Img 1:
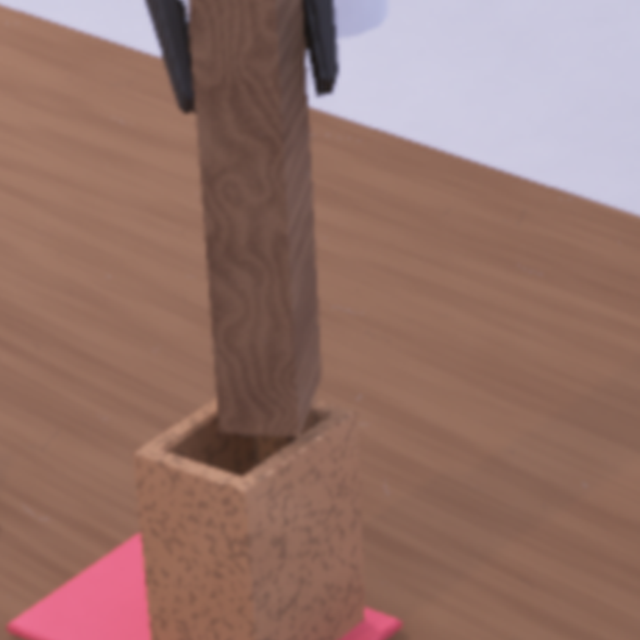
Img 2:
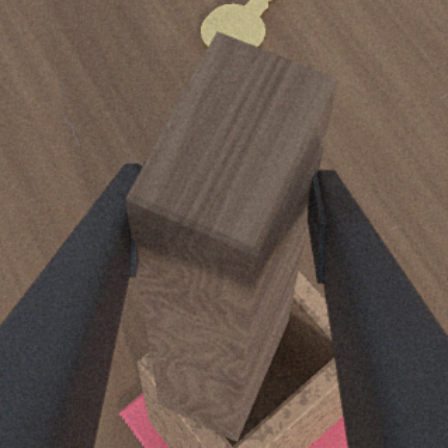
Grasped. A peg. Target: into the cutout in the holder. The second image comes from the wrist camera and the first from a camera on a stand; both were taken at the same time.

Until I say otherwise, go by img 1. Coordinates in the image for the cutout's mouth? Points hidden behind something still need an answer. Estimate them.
(245, 431)

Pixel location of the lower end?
(271, 407)

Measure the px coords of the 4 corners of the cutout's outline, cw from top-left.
(163, 448), (249, 391), (326, 414), (241, 474)

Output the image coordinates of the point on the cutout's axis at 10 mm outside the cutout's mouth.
(243, 396)

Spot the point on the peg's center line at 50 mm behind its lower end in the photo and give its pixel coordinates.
(260, 226)

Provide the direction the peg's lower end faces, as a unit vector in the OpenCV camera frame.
[0.09, 0.85, 0.51]

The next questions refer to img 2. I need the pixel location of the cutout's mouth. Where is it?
(255, 357)

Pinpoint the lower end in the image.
(225, 362)

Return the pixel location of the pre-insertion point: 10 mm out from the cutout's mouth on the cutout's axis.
(257, 345)

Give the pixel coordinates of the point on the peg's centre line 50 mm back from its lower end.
(228, 293)

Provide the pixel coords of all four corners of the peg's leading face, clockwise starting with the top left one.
(215, 293), (283, 323), (235, 437), (163, 403)

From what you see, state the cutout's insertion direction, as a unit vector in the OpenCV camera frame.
[0.00, 0.54, 0.84]

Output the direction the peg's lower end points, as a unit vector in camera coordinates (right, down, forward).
[0.00, 0.54, 0.84]

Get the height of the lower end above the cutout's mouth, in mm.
4.4 mm

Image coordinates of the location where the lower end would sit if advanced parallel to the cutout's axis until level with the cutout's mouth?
(224, 367)

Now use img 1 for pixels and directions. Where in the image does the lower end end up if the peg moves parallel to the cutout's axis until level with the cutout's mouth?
(272, 422)

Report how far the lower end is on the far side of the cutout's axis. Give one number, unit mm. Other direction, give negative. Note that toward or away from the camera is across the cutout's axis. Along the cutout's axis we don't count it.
4.0

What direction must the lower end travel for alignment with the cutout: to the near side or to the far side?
Near side

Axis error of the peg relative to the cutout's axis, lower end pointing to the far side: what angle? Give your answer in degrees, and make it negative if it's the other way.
0

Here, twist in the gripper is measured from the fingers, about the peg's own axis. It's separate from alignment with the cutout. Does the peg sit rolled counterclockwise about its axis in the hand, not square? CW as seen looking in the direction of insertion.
No

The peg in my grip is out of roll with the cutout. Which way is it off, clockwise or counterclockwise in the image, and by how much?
Counterclockwise, by 26°.

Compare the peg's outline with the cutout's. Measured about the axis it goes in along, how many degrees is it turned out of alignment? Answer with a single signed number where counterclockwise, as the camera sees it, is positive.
+26 degrees

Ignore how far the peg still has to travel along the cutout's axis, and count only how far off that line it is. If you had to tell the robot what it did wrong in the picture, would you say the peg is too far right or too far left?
I'd say it's too far right.

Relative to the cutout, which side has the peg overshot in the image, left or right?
Right

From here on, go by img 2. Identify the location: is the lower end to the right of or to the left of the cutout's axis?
Left

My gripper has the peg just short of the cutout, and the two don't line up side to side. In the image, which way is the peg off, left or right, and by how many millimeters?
Left, 7.3 mm
